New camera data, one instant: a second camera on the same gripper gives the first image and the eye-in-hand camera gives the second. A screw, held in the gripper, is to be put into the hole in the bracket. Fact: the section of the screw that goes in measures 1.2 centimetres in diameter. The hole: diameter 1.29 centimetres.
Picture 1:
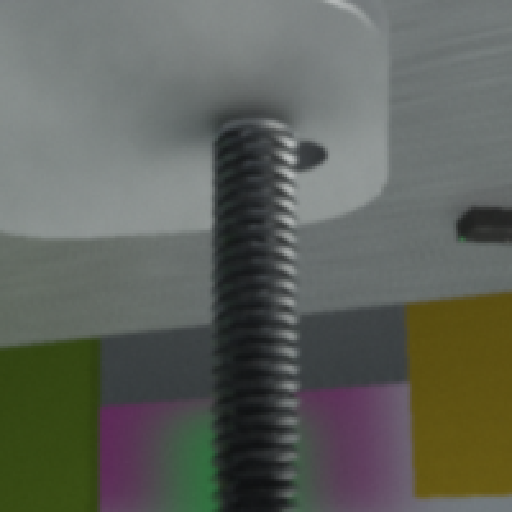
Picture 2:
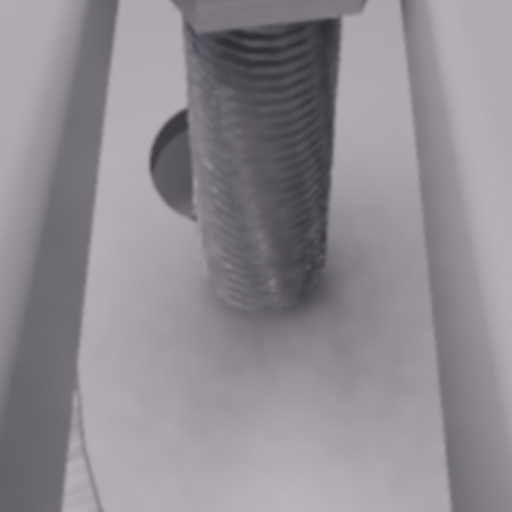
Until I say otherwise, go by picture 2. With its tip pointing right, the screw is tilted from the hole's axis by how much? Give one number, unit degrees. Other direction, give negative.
-1
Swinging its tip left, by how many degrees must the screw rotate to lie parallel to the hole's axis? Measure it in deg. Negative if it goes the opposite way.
-1
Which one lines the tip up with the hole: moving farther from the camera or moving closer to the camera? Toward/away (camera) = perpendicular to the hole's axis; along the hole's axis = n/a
Farther
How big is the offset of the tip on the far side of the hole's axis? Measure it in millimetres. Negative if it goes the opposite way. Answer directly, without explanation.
-10
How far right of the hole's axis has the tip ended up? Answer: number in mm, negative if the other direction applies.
4
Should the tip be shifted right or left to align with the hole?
Left
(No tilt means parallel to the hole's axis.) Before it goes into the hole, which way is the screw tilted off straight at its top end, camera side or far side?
Camera side
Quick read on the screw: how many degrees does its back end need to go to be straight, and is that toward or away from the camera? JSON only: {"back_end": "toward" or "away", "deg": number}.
{"back_end": "away", "deg": 2}
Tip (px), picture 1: [254, 136]
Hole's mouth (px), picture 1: [284, 157]
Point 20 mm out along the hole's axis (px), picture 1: [287, 286]
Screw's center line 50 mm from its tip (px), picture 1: [254, 499]
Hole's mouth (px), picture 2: [216, 161]
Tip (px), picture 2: [262, 255]
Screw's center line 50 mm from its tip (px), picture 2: [261, 16]
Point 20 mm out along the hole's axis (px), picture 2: [208, 66]
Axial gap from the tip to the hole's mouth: 1 mm
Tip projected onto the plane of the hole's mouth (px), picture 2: [263, 260]
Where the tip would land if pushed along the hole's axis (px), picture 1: [254, 127]
